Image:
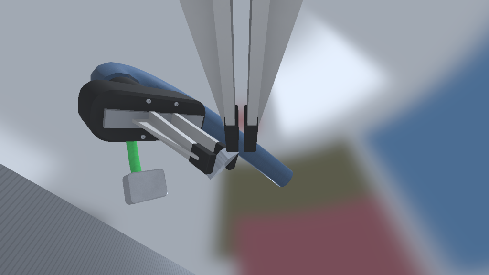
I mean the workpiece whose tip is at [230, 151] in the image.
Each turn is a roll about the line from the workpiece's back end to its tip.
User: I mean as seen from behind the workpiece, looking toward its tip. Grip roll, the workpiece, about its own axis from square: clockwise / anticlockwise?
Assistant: Clockwise
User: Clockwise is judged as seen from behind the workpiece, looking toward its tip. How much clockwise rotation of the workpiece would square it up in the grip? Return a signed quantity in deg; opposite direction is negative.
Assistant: -18
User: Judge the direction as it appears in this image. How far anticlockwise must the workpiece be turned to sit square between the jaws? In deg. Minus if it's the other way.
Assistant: -18
